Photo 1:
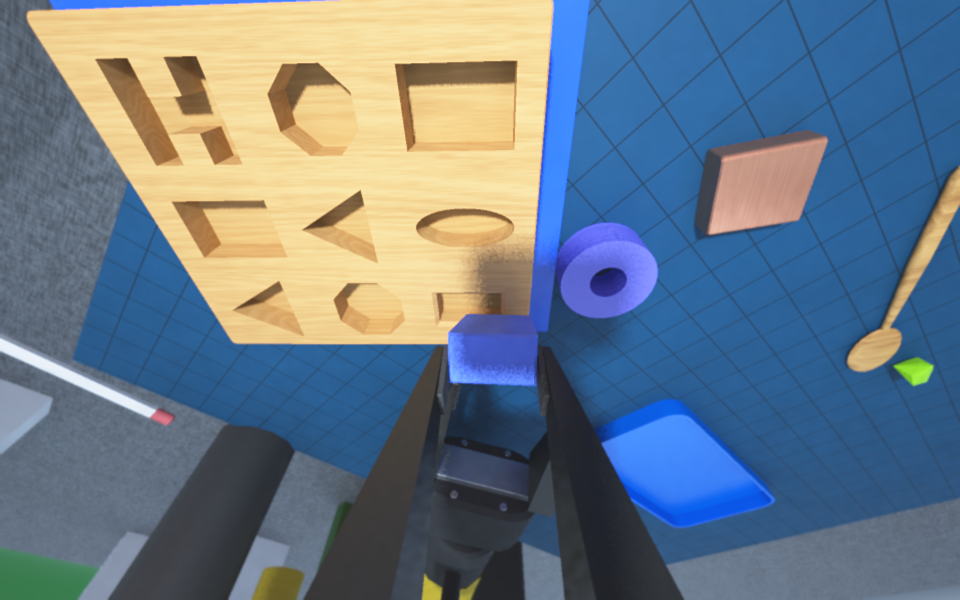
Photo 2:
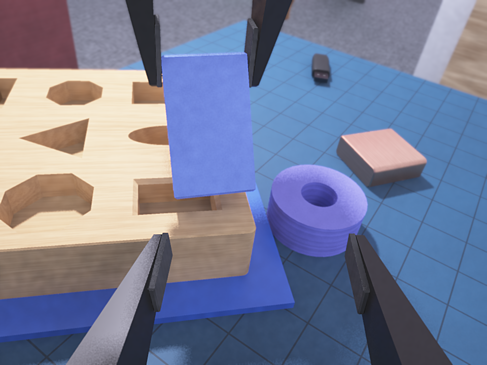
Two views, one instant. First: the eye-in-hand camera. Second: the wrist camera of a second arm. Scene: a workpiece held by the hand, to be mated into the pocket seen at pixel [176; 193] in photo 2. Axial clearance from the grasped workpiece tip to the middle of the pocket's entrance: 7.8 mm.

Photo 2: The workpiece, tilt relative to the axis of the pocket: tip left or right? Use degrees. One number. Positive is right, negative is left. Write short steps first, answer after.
Tip at (213,191)
50 mm back along its center line: (203,69)
If it were straight, that would be at (220,82)
The difference has a component of 15.7 px left
At about 2.71 px/mm, that's 15.7 / 2.71 = 5.8 mm
Its tail end leans asin(5.8 / 50) = 7° that way, so its tip points right
=> 7
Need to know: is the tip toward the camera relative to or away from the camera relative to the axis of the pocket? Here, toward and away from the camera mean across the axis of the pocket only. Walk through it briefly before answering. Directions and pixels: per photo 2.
Photo 2: tip at (213,191), pocket at (176,193)
Photo 1: tip at (497,332), pocket at (469,310)
Let g be the gap along the axis, d the offset away from photo 2's camera, and s the offset to the right in photo 2
s ≈ 15.7 mm
In photo 2 it looks 0.7 mm out along the axis: 0.74 g + 0.67 d - 0.04 s = 0.7
In photo 1 it looks 10.2 mm out along the axis: 0.64 g - 0.77 d + 0.01 s = 10.2
Solving: g = 7.8 mm, d = -6.6 mm
=> toward
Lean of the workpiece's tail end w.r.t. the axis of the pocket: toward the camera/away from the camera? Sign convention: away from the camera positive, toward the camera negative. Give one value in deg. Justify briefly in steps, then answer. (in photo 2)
If it were straight, the workpiece would be seen about 48° from end-on
It's seen about 80° from end-on
Its tail end leans 80 - 48 = 32° away from the camera, so its tip points toward the camera
=> 32
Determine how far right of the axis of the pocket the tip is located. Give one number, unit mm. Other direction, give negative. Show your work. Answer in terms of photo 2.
Tip at (213,191), pocket at (176,193)
Gap along the axis ≈ 7.8 mm
Pushed straight in, it lands at (212,205)
Its miss has a component of 36.1 px right
Scale that way ≈ 2.31 px/mm
Offset = 36.1 / 2.31 = 15.6 mm
=> 15.6
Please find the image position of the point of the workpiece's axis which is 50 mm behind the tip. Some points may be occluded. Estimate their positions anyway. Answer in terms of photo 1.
(492,356)
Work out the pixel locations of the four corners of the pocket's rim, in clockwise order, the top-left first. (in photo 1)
(435,295), (501,295), (501,324), (439,324)
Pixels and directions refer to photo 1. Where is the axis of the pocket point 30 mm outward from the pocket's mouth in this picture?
(466,352)
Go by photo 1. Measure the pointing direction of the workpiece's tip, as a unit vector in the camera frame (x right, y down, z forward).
[0.09, -0.09, 0.99]
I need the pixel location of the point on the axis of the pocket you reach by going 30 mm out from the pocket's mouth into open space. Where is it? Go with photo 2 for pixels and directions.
(175,137)
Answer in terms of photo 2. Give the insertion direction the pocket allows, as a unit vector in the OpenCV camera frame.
[-0.10, 0.76, 0.64]
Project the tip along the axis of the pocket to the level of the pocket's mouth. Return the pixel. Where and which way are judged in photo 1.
(497,322)
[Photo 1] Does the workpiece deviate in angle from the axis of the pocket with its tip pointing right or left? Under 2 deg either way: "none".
right
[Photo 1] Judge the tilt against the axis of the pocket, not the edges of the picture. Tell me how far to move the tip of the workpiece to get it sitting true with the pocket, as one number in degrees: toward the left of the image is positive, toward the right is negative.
4°
